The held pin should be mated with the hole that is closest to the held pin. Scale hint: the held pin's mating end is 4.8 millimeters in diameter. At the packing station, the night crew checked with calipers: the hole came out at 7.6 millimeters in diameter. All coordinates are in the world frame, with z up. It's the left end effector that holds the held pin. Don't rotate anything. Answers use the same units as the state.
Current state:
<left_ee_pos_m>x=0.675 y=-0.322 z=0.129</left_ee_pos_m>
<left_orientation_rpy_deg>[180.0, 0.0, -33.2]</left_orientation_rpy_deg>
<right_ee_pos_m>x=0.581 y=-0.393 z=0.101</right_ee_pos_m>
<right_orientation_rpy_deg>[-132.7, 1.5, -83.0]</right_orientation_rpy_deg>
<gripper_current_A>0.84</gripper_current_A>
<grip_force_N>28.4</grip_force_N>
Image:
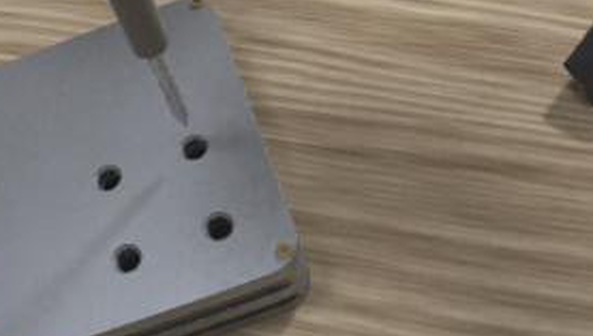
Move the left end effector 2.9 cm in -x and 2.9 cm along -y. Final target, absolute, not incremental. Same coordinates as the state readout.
x=0.646 y=-0.351 z=0.129
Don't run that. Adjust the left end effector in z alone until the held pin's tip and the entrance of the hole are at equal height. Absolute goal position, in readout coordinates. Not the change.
x=0.675 y=-0.322 z=0.117
